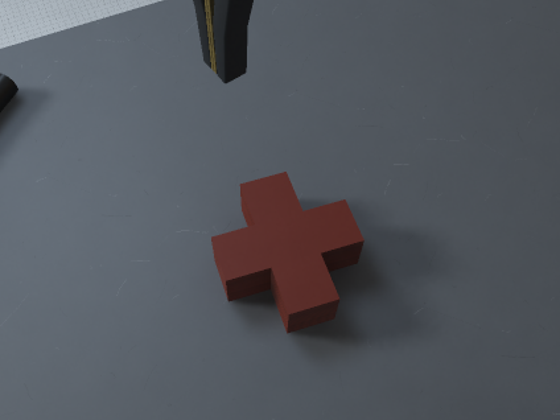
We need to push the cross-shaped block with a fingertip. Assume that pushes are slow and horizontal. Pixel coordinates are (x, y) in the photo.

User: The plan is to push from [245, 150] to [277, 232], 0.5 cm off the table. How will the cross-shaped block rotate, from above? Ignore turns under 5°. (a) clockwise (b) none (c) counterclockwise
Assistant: b

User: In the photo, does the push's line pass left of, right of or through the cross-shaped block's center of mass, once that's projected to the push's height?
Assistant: Through it

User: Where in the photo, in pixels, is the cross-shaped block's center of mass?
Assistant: [286, 250]
